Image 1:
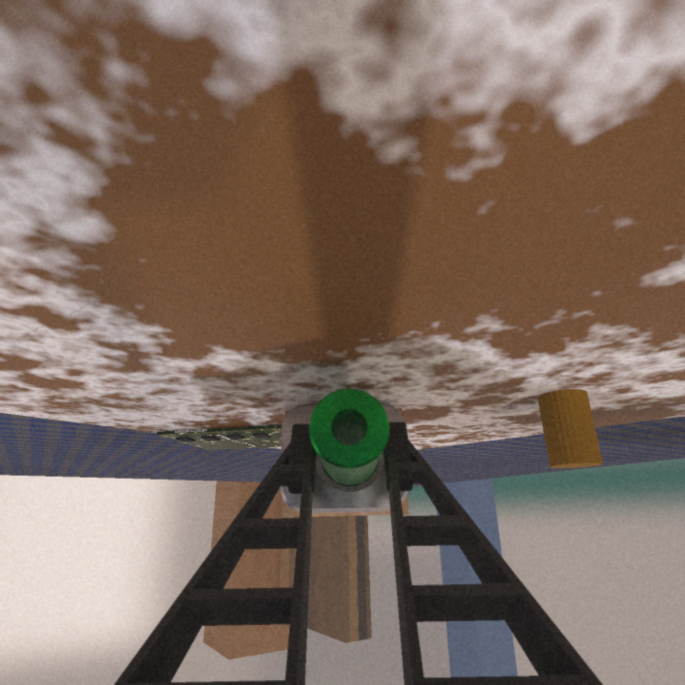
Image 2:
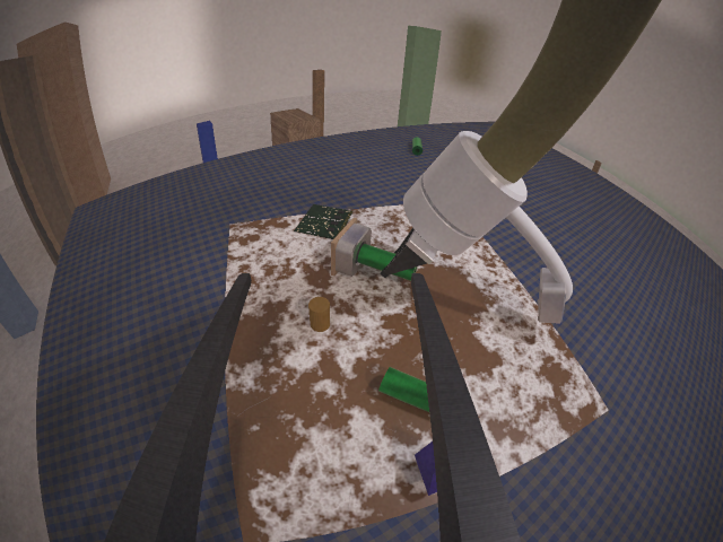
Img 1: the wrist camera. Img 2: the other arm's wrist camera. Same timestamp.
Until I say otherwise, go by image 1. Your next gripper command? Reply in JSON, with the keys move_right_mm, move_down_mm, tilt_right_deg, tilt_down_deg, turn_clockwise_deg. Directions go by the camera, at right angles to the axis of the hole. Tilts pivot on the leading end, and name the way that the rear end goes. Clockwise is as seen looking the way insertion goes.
{"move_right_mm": -0.1, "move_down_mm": -0.6, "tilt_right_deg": 0, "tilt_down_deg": 0, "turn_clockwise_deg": 0}
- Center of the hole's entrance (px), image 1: (349, 454)
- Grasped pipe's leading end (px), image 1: (349, 455)
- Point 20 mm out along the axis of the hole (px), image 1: (349, 446)
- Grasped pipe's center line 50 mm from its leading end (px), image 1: (349, 431)
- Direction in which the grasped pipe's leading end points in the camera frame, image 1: [0.01, 0.37, 0.93]
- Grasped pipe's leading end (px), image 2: (362, 253)
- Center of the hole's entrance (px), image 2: (361, 253)
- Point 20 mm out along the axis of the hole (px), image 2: (379, 259)
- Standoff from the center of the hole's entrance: 1.1 mm
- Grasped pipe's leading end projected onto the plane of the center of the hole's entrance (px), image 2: (361, 253)
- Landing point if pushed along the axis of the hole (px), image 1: (349, 456)
